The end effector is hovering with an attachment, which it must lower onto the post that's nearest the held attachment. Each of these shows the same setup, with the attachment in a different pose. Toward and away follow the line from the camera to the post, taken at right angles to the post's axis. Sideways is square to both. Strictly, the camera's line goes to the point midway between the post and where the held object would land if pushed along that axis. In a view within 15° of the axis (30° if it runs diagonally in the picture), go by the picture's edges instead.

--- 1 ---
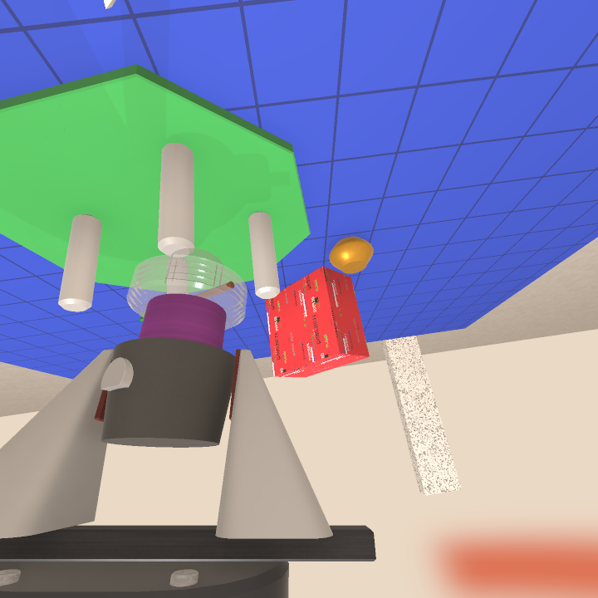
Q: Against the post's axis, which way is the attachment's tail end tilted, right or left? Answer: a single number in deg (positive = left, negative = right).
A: 9

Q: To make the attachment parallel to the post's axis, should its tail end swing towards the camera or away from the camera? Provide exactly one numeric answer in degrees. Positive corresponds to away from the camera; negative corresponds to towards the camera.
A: 3
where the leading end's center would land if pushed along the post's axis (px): [197, 236]
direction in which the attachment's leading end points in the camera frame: [0.00, -0.87, 0.49]
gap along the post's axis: 12.3 mm

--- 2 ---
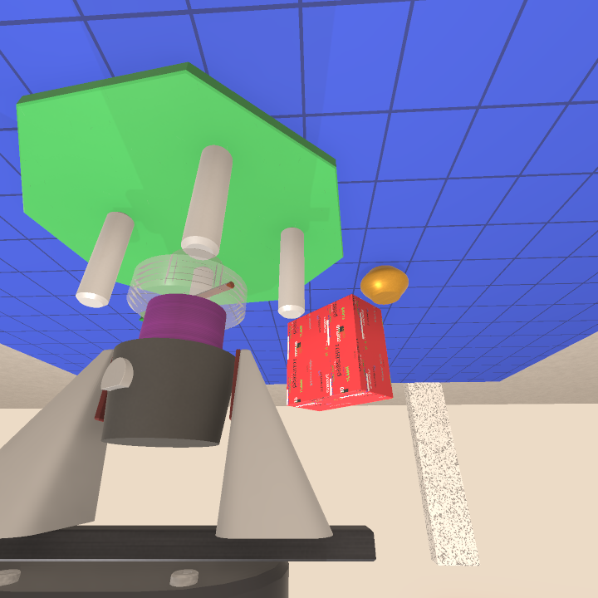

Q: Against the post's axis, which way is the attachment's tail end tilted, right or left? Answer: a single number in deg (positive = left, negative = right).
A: 0

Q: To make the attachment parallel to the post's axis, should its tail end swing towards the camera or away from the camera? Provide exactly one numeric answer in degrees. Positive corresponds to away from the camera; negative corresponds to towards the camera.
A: 0
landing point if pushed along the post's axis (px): [199, 252]
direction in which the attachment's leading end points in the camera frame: [0.00, -0.87, 0.49]
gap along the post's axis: 5.3 mm

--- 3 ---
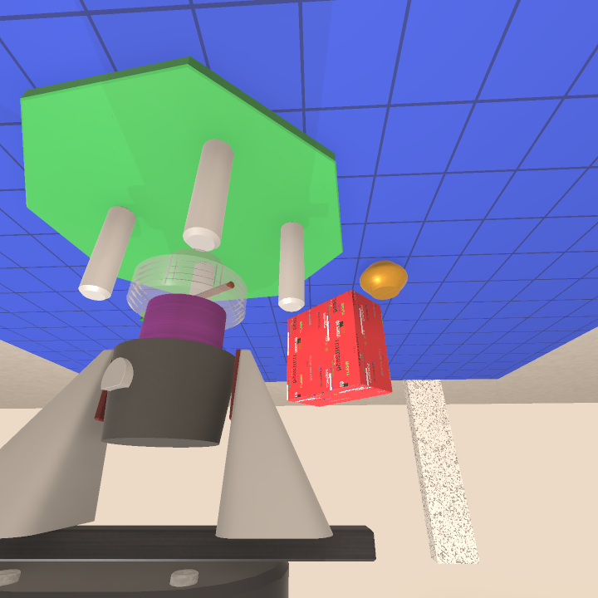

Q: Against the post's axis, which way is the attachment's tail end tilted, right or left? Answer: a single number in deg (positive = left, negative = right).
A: 0

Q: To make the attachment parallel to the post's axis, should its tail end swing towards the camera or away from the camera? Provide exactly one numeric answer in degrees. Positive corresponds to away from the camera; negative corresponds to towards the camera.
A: 0
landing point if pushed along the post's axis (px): [201, 243]
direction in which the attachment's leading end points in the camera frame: [0.00, -0.87, 0.49]
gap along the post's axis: 9.6 mm

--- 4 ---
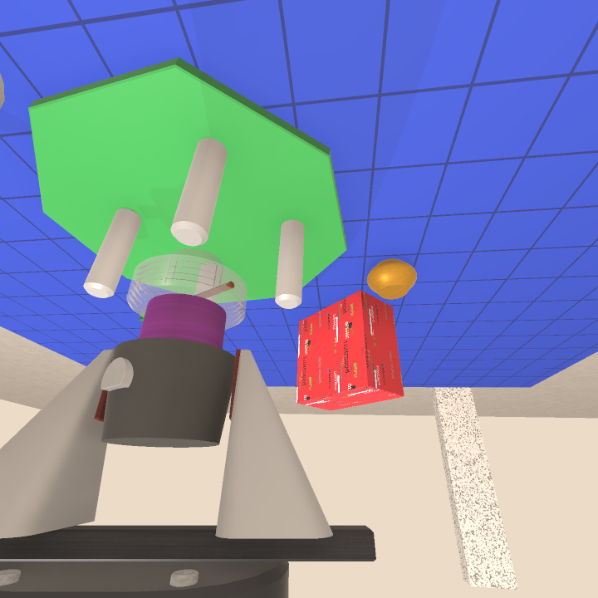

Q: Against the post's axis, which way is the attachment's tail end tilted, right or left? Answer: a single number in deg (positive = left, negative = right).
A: -2

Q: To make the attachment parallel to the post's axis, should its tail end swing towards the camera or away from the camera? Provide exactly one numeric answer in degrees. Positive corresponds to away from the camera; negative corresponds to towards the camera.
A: 0
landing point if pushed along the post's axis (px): [203, 237]
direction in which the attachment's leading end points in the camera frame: [0.00, -0.87, 0.49]
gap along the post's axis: 12.7 mm

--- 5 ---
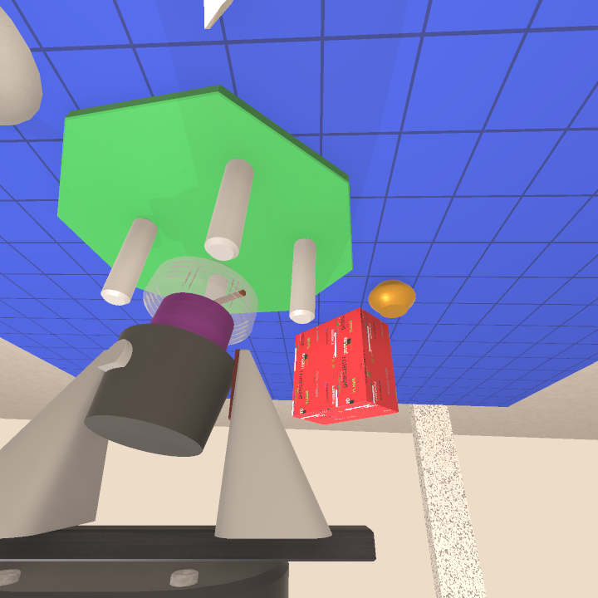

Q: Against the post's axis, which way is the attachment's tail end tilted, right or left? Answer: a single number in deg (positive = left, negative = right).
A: 8

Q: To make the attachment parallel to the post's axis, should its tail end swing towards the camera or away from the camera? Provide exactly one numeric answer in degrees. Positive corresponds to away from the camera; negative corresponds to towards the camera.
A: 6
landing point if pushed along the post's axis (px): [221, 252]
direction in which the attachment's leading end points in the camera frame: [0.13, -0.75, 0.65]
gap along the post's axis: 12.5 mm

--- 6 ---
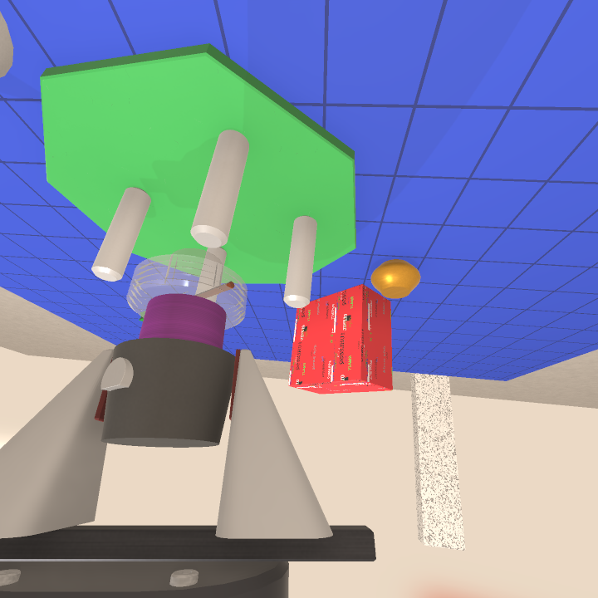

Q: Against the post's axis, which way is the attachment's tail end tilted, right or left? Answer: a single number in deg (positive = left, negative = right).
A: -4

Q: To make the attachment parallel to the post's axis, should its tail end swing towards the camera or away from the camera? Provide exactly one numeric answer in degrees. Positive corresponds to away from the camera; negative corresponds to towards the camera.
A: 6
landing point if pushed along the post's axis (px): [204, 239]
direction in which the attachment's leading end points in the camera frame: [0.00, -0.87, 0.49]
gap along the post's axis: 11.1 mm
